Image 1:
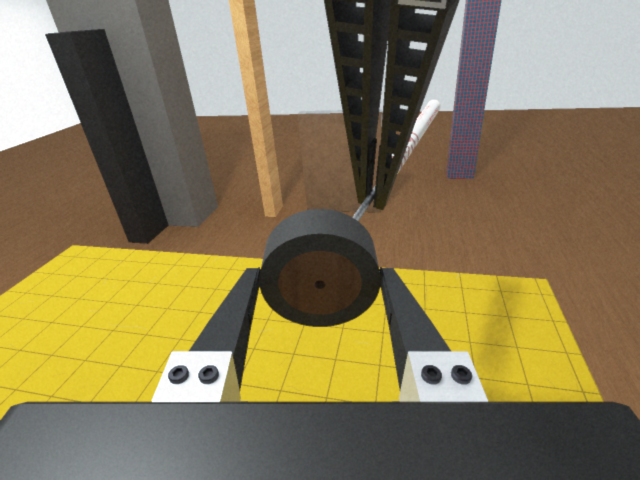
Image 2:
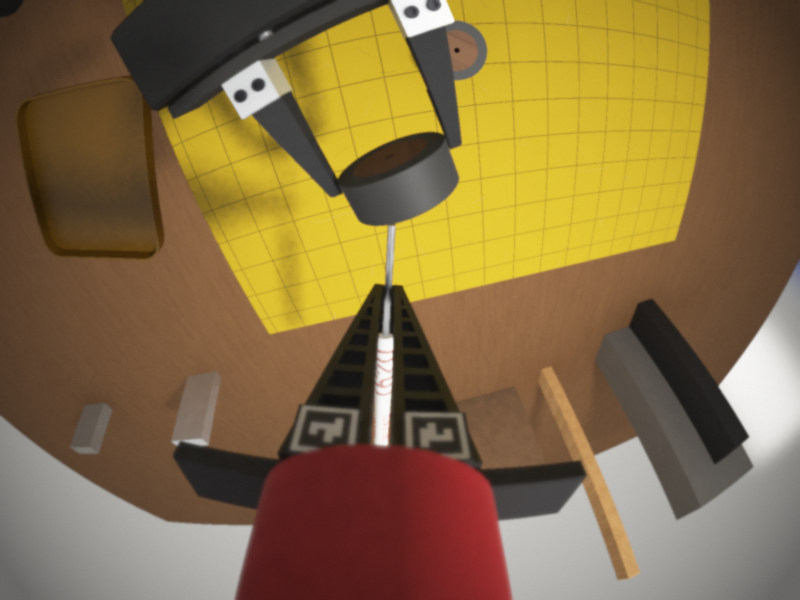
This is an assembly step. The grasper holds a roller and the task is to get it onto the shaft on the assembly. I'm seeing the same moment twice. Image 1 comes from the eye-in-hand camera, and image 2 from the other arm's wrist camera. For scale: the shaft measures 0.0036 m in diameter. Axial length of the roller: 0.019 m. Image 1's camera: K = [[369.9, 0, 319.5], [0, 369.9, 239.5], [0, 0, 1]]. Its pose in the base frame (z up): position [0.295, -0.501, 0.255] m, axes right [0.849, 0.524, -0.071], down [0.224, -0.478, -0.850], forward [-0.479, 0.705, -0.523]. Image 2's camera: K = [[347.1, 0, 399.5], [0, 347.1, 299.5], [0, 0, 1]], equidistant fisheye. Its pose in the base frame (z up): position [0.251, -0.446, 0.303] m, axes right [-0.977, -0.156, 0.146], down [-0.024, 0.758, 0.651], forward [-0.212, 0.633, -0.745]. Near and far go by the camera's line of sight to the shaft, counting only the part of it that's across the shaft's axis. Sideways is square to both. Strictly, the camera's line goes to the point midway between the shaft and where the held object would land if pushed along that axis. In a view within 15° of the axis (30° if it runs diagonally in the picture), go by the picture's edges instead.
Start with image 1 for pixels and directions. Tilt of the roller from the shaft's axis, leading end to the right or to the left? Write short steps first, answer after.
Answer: Leading end at (319, 256)
10 mm back along its center line: (319, 270)
If it were straight, that would be at (309, 270)
The difference has a component of 8.3 px to the right
At about 2.35 px/mm, that's 8.3 / 2.35 = 3.5 mm
Its tail end leans asin(3.5 / 10) = 20° that way, so its leading end points to the left
Answer: Left
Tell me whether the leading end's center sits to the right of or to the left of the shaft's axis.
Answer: Left
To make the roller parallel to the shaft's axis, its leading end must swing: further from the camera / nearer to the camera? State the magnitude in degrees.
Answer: Nearer, 18°
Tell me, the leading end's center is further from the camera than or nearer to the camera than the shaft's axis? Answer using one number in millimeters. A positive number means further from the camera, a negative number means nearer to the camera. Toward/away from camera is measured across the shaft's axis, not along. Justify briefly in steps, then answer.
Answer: Image 1: leading end at (319, 256), shaft at (344, 235)
Image 2: leading end at (406, 194), shaft at (391, 224)
Let g be the gap along the axis, d the offset away from image 1's camera, and s the offset to the right in image 1
s ≈ -3.6 mm
In image 1 it looks 13.8 mm out along the axis: 0.7 g + 0.71 d + 0.01 s = 13.8
In image 2 it looks 13.9 mm out along the axis: 0.93 g + 0.34 d + 0.15 s = 13.9
Solving: g = 13.1 mm, d = 6.5 mm
Answer: 6.5
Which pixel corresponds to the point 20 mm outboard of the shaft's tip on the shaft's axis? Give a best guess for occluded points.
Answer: (325, 262)
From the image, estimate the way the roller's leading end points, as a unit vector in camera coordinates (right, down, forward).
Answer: [0.00, -0.56, 0.83]
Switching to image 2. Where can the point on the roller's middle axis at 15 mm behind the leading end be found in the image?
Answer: (393, 165)
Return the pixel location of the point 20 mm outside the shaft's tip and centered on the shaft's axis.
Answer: (394, 181)
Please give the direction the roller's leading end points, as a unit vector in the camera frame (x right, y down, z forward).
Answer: [0.38, 0.68, 0.62]
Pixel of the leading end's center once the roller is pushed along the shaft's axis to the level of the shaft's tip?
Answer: (404, 221)
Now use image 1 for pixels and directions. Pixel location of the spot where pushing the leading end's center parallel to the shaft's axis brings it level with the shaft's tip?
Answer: (332, 238)
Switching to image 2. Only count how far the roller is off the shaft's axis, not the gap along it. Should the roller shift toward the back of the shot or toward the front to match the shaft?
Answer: Toward the front
